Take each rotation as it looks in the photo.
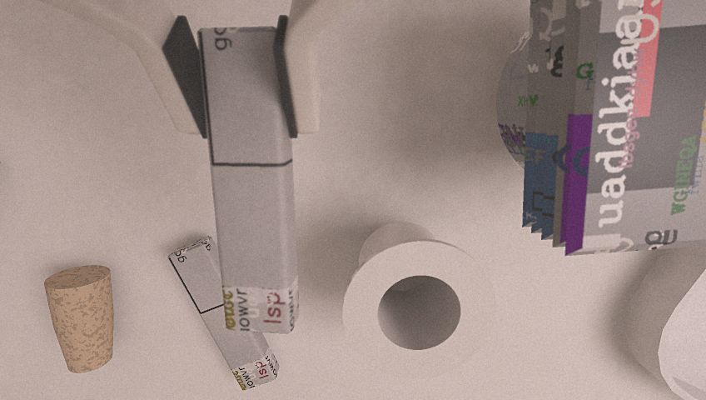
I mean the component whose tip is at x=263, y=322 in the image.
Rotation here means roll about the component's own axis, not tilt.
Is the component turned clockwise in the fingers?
yes
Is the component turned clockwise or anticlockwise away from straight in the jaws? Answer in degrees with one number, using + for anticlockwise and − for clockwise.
-6.4
